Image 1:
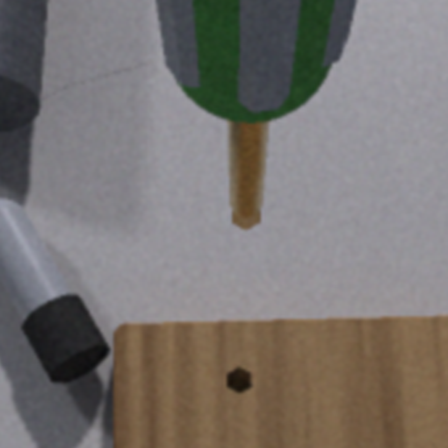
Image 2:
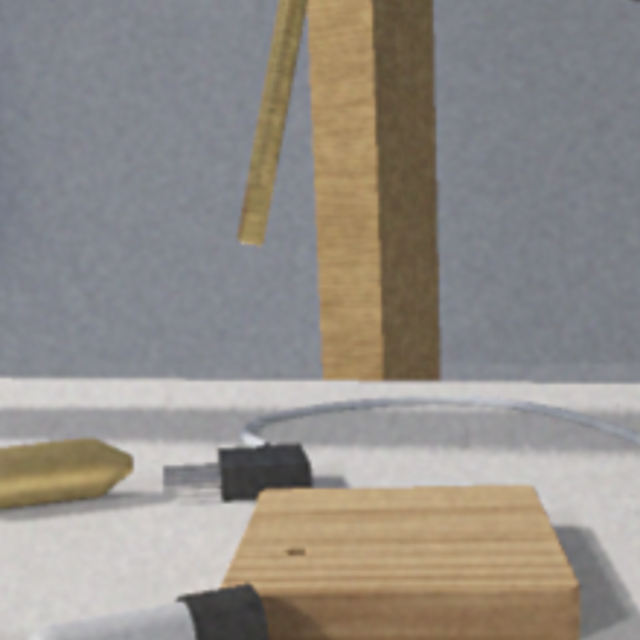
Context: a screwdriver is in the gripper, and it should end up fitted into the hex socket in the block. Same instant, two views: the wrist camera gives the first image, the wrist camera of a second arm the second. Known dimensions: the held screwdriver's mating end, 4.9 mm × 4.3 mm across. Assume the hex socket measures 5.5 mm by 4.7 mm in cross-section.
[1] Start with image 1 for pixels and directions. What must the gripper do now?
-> Swing the screwdriver's rear end 13.9° further from the camera, pivoting on its bottom. Shift the screwdriver 0.7 mm to the right and 5.9 mm nearer to the camera. Then push it straight in.

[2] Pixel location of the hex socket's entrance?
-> (239, 380)

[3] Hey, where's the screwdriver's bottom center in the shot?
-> (245, 215)

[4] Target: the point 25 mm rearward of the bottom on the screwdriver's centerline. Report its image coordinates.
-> (247, 176)

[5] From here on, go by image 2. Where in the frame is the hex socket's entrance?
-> (297, 551)

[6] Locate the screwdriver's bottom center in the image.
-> (249, 243)

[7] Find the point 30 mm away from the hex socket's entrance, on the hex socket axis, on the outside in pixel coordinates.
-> (290, 394)

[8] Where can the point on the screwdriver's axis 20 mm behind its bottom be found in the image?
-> (270, 128)

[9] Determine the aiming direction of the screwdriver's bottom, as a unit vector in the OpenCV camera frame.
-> [-0.18, 0.95, 0.27]

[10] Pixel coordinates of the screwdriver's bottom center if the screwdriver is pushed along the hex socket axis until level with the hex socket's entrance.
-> (266, 552)

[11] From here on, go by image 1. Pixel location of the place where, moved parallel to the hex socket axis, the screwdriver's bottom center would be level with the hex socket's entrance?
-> (237, 350)
